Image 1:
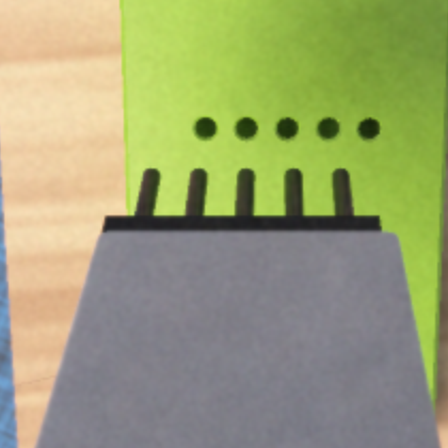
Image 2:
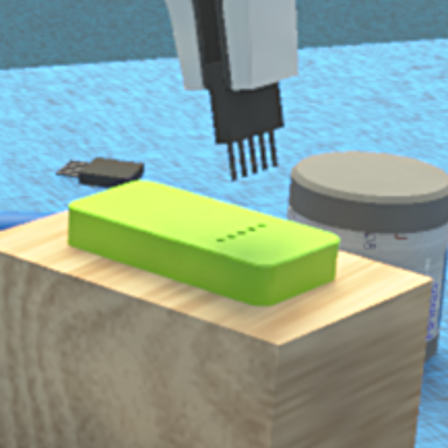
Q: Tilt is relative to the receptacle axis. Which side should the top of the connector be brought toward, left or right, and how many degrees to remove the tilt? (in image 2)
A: Right, 11°

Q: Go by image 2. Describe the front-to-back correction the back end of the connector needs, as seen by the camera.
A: Leaning toward the camera

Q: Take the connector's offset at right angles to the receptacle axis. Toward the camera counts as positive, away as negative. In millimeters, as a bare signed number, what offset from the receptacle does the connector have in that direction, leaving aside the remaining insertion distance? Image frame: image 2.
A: -3.7

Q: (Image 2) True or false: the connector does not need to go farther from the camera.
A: True

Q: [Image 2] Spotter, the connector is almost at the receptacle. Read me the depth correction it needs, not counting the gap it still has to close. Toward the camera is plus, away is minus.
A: +3.7 mm

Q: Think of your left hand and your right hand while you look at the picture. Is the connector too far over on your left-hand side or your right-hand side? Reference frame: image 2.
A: It's too far over on the right-hand side.
